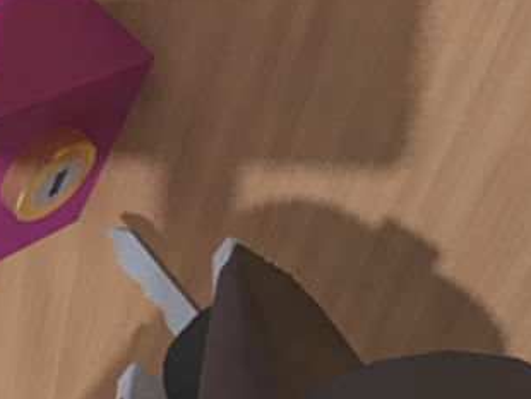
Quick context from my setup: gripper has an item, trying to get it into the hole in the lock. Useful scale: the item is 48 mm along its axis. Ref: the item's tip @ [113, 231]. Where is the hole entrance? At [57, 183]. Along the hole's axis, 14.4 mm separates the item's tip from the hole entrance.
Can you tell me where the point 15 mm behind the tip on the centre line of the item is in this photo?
[163, 292]
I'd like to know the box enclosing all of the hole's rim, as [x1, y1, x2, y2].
[46, 167, 69, 198]
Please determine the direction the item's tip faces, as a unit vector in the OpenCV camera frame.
[-0.61, -0.74, 0.26]
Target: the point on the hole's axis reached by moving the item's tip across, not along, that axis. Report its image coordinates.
[111, 236]
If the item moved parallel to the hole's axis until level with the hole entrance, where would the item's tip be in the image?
[60, 178]
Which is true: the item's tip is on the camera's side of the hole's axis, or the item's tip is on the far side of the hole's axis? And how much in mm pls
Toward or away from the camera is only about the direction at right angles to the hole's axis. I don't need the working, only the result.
1 mm to the camera's side
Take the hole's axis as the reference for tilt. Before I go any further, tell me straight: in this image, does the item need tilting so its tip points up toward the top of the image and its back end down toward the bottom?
No
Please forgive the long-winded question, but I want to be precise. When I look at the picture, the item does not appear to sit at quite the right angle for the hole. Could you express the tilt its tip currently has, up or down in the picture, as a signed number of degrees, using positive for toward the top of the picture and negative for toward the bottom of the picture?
+5°
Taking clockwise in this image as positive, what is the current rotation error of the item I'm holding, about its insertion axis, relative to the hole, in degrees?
+21°
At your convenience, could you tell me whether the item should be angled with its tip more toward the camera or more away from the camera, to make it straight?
Toward
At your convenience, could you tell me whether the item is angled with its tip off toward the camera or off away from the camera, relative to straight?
Away
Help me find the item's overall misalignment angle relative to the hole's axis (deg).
7
